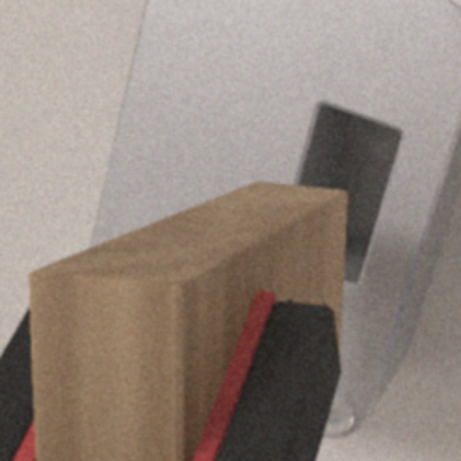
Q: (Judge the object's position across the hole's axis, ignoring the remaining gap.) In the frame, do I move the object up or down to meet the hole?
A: up
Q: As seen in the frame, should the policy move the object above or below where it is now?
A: Above
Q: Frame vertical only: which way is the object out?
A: Toward the bottom
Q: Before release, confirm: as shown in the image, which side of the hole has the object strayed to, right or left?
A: Left
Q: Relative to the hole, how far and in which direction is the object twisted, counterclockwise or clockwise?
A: It's twisted 13° counterclockwise.
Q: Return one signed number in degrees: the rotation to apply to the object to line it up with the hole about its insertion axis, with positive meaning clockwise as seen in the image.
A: 13
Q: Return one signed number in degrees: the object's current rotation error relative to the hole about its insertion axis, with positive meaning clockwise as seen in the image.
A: -13
